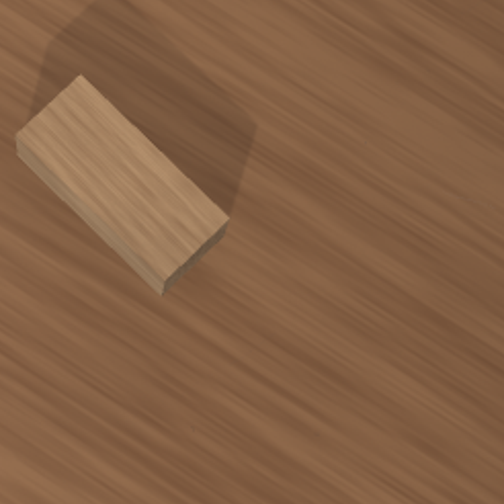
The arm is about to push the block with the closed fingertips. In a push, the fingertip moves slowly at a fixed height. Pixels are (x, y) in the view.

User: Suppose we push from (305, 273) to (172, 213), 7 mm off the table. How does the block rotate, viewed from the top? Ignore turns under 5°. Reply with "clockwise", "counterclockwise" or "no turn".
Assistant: no turn
